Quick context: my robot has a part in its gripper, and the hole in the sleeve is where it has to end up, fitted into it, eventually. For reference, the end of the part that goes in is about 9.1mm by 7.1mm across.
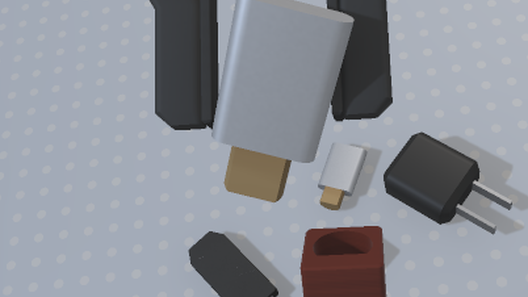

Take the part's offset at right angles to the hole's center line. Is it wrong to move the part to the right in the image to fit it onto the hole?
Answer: No

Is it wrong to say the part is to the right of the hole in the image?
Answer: Yes

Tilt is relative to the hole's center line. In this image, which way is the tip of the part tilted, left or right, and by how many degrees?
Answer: Left, 19 degrees

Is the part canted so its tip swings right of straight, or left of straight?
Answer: Left

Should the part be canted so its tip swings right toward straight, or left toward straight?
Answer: Right

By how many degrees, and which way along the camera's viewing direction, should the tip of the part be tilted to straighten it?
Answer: 3° toward the camera

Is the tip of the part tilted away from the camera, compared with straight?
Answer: Yes
